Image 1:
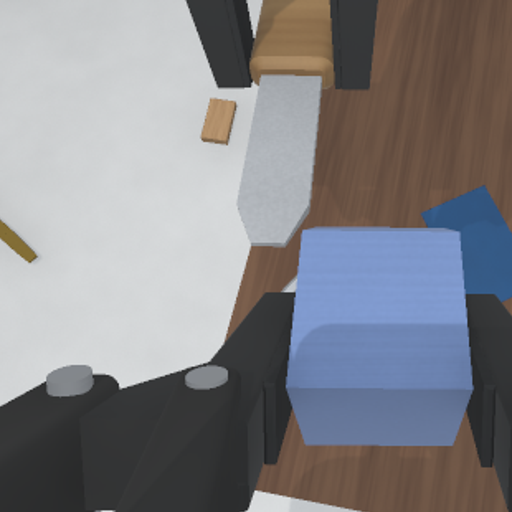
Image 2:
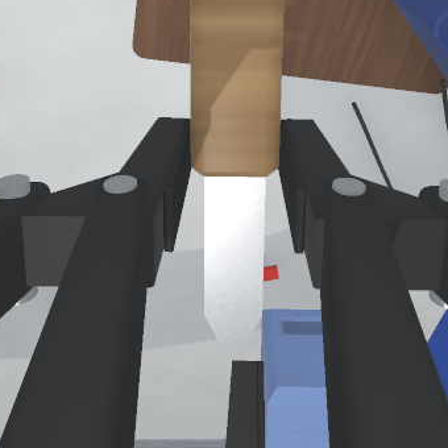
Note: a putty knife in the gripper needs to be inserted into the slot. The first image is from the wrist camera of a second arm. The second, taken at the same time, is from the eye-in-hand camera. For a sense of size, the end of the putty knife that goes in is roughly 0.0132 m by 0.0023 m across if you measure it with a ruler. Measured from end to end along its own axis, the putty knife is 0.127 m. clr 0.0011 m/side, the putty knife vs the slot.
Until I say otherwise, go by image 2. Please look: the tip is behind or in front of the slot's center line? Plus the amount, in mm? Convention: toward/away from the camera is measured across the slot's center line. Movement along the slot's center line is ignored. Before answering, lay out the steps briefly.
Image 2: tip at [232, 342], slot at [314, 325]
Image 1: tip at [268, 244], slot at [382, 280]
Let g be the gap along the axis, d the offset away from image 2's camera, and s the offset to the right in image 2
s ≈ -19.4 mm
In image 2 it looks -5.9 mm out along the axis: 0.77 g + 0.64 d + 0.06 s = -5.9
In image 1 it looks 6.1 mm out along the axis: 0.88 g - 0.48 d + 0.04 s = 6.1
Solving: g = 2.3 mm, d = -10.1 mm
Answer: 10.1 mm in front
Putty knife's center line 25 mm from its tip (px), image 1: [283, 139]
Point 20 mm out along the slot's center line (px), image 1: [382, 194]
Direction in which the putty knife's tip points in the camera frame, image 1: [-0.01, 0.79, -0.62]
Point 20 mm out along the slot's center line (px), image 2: [317, 253]
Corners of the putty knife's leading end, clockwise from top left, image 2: [220, 340], [245, 340], [245, 344], [219, 344]
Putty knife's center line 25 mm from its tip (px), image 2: [234, 244]
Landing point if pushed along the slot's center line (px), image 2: [232, 351]
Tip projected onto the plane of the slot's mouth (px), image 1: [266, 256]
